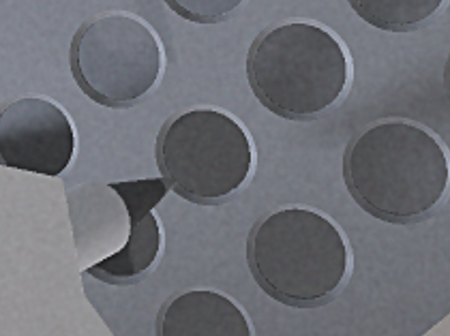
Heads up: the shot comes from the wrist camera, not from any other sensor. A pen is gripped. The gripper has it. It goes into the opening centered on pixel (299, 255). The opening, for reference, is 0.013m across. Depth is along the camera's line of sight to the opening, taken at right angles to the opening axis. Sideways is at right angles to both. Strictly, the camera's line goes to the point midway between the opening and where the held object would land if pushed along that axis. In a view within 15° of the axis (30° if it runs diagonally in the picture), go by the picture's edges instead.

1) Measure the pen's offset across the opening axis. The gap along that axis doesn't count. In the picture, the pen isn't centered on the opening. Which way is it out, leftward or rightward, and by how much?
Leftward, 20 mm
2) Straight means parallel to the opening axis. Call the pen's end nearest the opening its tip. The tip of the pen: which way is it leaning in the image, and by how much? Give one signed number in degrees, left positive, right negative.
-17°
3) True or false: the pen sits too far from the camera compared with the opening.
False
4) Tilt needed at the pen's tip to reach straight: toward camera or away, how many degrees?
Away, 14°
